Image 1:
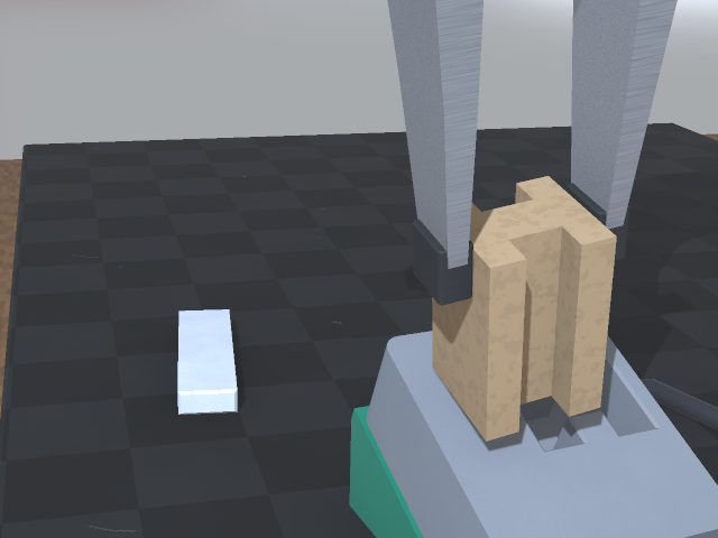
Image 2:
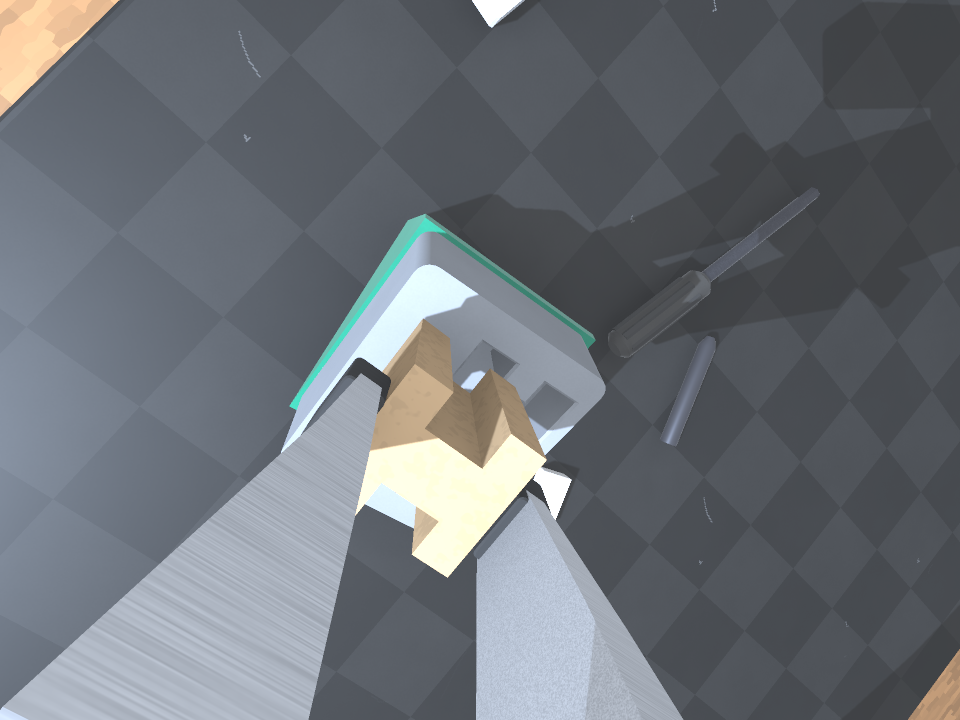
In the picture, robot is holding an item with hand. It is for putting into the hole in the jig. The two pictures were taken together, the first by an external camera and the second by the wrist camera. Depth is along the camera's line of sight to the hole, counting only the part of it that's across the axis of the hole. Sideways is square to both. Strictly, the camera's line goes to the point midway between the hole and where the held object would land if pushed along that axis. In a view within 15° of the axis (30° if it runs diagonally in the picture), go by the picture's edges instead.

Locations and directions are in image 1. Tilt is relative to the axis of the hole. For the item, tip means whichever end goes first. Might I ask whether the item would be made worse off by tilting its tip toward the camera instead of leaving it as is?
Yes

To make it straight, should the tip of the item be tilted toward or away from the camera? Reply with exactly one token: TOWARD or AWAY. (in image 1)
AWAY
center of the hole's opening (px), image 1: (569, 388)
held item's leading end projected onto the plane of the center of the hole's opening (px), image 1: (507, 404)
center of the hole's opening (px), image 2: (493, 415)
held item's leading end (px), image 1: (514, 386)
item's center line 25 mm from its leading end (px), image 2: (433, 423)
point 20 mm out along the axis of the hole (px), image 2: (498, 449)
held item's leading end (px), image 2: (434, 398)

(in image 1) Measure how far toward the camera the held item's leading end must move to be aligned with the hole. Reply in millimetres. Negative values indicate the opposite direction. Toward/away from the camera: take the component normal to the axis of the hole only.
-18.7

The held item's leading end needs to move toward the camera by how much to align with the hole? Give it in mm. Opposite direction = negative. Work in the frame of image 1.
-18.7
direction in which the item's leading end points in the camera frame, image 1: [0.04, 0.84, 0.55]
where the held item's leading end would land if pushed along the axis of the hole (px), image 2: (434, 385)
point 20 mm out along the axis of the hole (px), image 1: (588, 346)
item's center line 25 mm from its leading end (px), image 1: (516, 322)

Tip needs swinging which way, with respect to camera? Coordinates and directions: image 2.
Toward the camera.

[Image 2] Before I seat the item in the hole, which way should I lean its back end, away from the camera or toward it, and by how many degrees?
Away from the camera, by 15.0 degrees.
